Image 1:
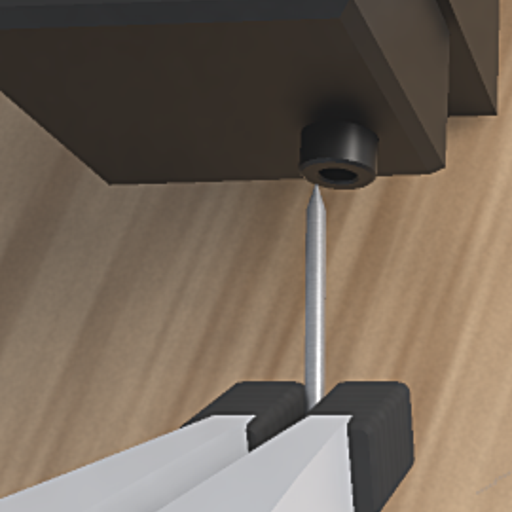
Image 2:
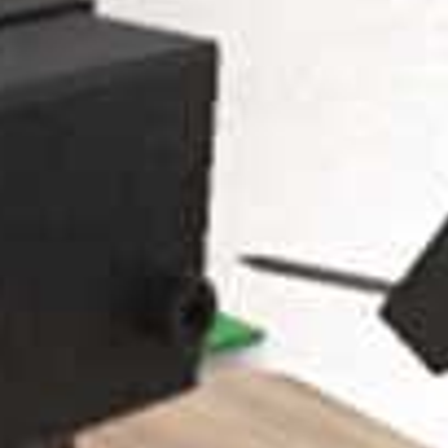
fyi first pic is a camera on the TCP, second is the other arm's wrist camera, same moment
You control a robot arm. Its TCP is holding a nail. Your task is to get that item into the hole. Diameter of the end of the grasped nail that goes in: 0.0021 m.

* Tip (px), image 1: x=316, y=185
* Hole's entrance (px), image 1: x=337, y=176
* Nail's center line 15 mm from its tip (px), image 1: x=315, y=310
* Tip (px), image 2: x=234, y=257
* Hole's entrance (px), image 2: x=197, y=315
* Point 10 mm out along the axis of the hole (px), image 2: x=269, y=337
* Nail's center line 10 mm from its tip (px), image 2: x=313, y=273
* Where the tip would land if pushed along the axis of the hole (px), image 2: x=202, y=248
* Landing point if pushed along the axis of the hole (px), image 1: x=318, y=148
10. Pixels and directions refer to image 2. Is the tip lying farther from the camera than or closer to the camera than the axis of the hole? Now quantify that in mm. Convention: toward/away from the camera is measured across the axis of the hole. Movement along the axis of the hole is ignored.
2.8 mm closer
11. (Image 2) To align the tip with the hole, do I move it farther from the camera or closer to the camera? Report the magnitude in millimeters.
2.8 mm farther
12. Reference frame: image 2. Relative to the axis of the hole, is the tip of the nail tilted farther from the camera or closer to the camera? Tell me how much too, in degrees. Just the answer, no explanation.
3 degrees closer
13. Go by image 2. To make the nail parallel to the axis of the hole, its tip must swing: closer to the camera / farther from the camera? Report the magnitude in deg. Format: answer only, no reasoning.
3 degrees farther
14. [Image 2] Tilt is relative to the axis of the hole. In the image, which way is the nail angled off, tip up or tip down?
Tip down
